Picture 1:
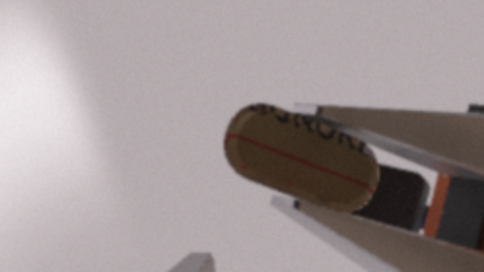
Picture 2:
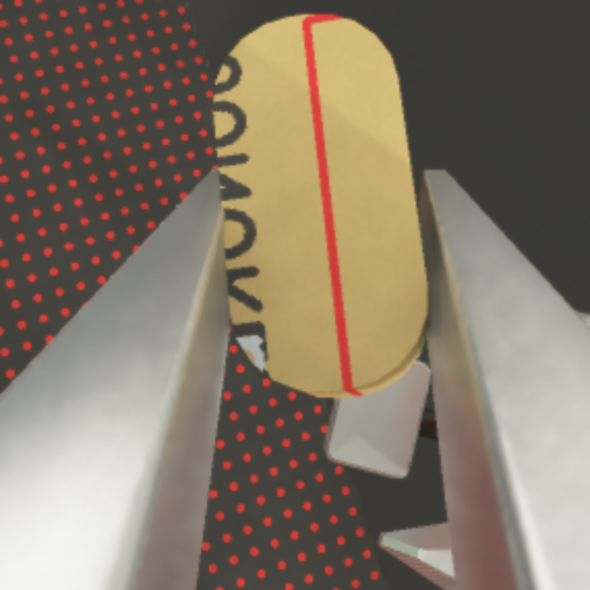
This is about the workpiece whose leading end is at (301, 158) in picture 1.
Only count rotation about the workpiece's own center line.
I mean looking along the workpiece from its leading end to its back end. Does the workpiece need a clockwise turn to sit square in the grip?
no
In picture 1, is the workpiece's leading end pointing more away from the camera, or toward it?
toward
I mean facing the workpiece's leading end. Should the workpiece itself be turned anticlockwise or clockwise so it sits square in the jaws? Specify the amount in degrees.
anticlockwise, 7°
